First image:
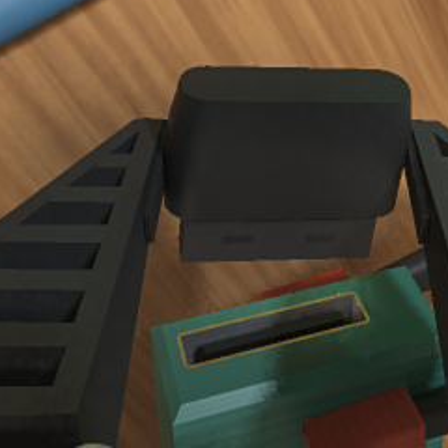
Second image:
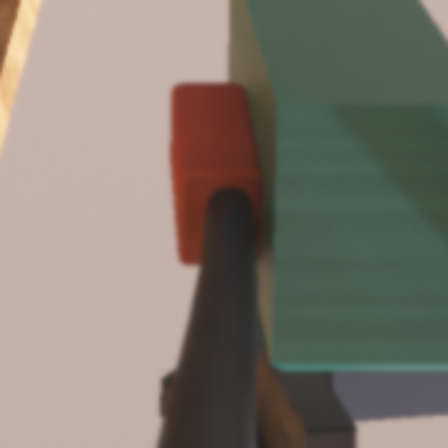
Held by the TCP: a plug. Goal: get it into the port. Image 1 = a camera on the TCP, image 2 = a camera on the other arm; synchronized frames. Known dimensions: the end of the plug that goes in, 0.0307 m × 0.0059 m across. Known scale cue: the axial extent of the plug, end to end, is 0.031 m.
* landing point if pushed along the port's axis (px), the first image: (273, 317)
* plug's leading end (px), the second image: (291, 361)

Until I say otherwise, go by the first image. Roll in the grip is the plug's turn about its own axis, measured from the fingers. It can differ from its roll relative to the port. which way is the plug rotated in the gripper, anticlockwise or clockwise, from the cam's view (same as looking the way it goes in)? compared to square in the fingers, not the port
anticlockwise

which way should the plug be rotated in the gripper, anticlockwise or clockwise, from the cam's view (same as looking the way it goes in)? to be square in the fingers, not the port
clockwise
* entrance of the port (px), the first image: (274, 328)

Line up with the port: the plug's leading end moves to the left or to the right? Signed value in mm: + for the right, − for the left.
0.1
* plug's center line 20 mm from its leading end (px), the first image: (288, 147)

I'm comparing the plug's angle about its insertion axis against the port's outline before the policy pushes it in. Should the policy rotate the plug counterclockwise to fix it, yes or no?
Yes.

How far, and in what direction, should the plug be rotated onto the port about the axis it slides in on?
9 degrees counterclockwise
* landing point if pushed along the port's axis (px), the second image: (294, 238)
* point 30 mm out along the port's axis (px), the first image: (274, 187)

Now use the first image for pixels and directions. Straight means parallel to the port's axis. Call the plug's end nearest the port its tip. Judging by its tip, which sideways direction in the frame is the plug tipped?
Left

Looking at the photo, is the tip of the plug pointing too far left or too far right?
It's pointing too far left.
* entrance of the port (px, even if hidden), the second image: (312, 236)
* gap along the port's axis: 15.6 mm
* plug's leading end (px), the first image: (273, 248)

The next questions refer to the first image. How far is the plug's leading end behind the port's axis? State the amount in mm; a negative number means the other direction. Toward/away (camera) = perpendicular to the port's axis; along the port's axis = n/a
2.3
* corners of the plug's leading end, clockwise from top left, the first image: (178, 237), (360, 234), (369, 259), (180, 263)
